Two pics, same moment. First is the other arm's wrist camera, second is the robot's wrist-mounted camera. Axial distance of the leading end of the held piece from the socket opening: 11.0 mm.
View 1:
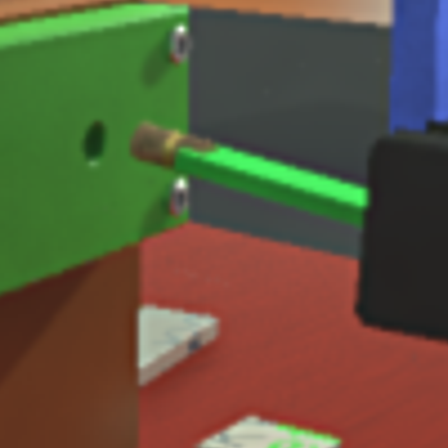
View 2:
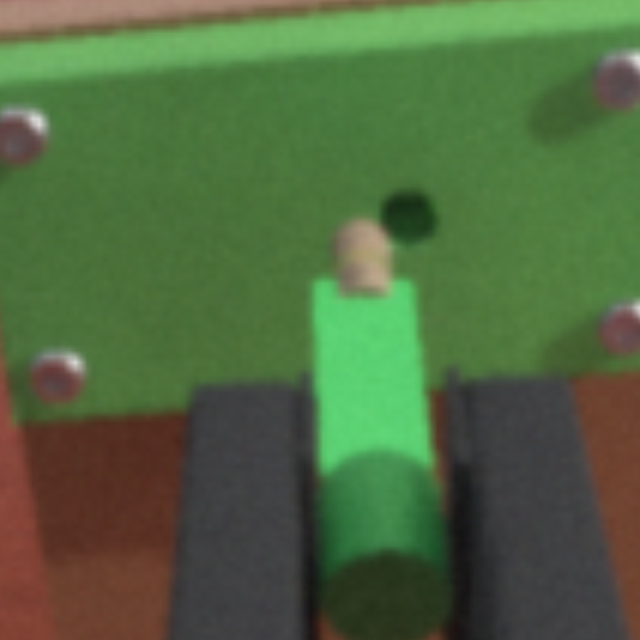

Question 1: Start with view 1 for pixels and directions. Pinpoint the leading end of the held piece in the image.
(140, 140)
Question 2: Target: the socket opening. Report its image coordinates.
(95, 142)
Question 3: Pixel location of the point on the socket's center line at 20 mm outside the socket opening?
(211, 158)
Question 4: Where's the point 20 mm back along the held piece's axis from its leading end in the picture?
(262, 178)
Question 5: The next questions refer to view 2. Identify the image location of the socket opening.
(406, 220)
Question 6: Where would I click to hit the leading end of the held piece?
(358, 244)
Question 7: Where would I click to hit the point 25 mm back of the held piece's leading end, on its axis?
(370, 398)
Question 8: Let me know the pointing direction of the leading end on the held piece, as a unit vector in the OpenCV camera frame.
[-0.02, -0.61, 0.79]
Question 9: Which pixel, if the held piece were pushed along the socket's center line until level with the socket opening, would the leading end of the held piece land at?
(356, 202)
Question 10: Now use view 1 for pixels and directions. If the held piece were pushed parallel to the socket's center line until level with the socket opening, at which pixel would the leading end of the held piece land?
(76, 132)
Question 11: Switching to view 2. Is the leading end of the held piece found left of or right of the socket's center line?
Left
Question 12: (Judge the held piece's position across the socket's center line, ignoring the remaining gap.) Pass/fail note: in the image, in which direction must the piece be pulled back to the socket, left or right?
Right
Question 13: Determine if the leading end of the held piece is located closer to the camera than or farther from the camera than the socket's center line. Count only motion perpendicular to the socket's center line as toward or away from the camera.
Closer
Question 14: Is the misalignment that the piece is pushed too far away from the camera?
No
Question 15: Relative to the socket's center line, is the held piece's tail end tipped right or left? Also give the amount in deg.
0.5° right
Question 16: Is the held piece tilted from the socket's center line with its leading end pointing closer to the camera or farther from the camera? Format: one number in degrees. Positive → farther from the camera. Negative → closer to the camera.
-8.4
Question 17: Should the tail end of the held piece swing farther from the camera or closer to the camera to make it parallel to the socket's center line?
Closer
